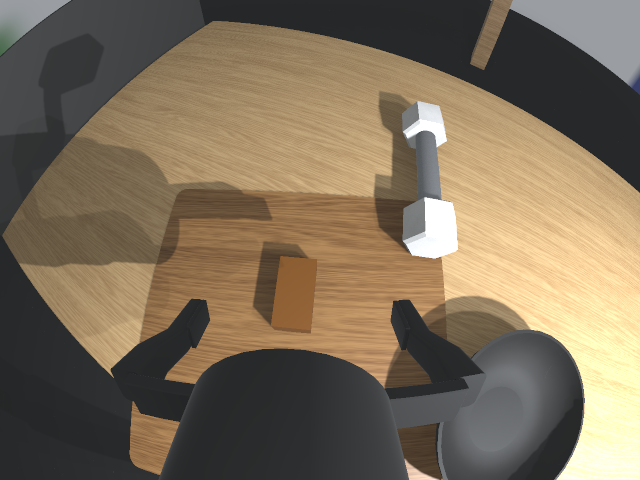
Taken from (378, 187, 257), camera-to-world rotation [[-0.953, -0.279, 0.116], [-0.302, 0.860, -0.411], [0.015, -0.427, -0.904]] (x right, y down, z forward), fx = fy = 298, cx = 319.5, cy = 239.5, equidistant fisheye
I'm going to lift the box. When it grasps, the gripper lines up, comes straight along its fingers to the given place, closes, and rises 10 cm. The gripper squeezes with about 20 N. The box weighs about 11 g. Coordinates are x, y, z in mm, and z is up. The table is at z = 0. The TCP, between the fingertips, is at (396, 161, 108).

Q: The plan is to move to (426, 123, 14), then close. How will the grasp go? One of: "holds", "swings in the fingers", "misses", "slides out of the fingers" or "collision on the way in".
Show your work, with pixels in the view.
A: Open fingertips: (231, 280) and (341, 281)
Their height above the table: 14 mm
Way in: clear.
The fingers overlap it by 18 mm from their tips.
Width at the pads: 32 mm
Once gripped, the pads press on it head-on.
Weight: about 11 g
Center of mass: (295, 295)
The pads can hold that.
Answer: holds

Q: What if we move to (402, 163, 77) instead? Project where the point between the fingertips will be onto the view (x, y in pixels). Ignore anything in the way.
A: (290, 321)

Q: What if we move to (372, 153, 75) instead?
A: (341, 322)

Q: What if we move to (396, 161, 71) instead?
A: (301, 324)

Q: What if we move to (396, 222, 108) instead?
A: (259, 424)

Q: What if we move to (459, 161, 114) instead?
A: (188, 270)

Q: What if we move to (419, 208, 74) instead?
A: (240, 380)

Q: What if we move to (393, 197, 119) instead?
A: (277, 381)

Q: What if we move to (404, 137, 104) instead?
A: (299, 267)
